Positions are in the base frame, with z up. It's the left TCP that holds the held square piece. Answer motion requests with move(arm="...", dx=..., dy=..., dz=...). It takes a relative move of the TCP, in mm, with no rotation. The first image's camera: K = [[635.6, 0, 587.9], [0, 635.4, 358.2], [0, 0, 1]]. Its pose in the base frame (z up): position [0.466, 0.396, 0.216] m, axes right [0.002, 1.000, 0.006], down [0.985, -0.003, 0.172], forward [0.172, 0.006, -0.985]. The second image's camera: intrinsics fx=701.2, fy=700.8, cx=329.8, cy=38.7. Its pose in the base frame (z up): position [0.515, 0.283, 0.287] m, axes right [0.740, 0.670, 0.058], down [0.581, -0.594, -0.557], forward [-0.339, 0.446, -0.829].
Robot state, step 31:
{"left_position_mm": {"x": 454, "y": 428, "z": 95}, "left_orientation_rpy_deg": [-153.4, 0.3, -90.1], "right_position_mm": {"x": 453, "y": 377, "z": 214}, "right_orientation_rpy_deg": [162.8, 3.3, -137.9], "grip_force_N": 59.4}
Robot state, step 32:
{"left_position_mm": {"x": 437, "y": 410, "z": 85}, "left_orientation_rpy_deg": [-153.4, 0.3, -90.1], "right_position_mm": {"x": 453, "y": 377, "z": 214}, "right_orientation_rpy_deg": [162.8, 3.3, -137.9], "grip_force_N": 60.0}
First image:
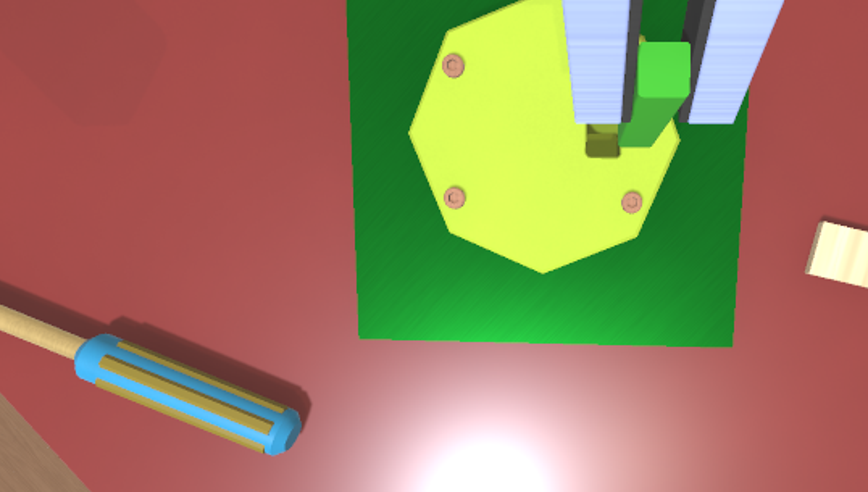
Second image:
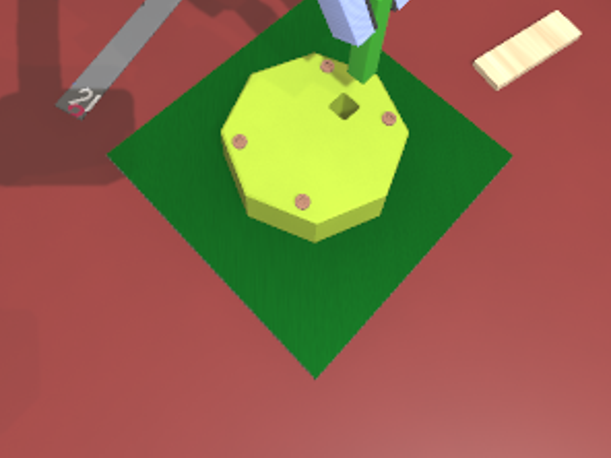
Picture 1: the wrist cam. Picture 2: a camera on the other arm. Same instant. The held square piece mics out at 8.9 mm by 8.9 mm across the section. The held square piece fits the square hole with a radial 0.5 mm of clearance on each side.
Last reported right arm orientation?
[162.8, 3.3, -137.9]
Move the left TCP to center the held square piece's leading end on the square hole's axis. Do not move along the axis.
move(arm="left", dx=-1, dy=-8, dz=0)
